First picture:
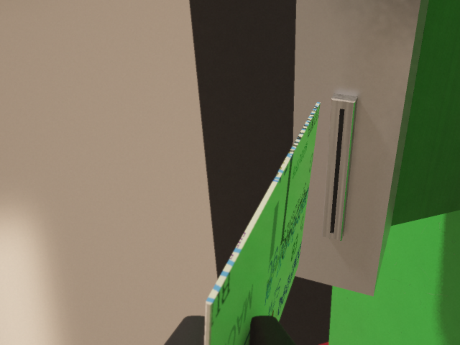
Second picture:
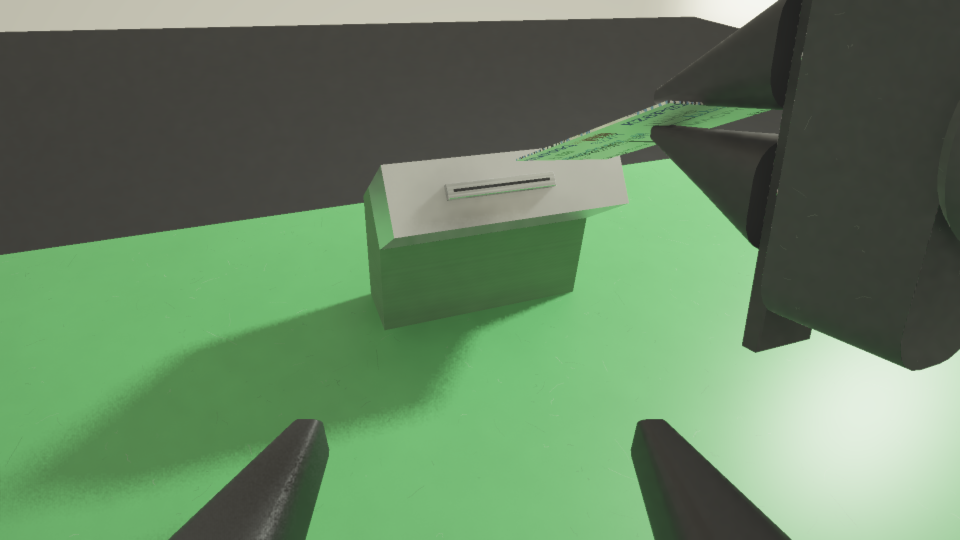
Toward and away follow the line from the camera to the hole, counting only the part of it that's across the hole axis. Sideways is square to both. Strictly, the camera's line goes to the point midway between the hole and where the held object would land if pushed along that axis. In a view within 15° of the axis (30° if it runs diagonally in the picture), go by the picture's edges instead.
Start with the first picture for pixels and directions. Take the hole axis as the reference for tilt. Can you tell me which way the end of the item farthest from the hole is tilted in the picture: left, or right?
Right

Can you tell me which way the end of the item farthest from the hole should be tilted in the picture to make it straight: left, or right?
Left

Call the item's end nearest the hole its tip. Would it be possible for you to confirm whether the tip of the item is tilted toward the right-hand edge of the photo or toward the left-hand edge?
It is tilted toward the left-hand edge.

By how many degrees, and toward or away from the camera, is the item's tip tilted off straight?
10.4 degrees, away from the camera.

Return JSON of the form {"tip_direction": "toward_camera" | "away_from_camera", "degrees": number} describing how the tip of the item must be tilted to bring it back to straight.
{"tip_direction": "toward_camera", "degrees": 10.4}

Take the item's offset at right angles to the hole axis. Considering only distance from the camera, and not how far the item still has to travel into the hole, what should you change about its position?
Move it farther from the camera

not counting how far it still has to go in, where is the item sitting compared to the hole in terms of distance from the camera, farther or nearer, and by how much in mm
nearer, 16.5 mm

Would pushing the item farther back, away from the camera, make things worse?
No

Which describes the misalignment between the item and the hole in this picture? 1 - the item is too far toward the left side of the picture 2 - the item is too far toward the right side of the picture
1

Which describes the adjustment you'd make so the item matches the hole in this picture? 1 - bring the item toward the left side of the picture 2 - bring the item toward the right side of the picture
2

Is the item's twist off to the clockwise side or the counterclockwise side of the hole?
clockwise

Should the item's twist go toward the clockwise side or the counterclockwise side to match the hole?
counterclockwise
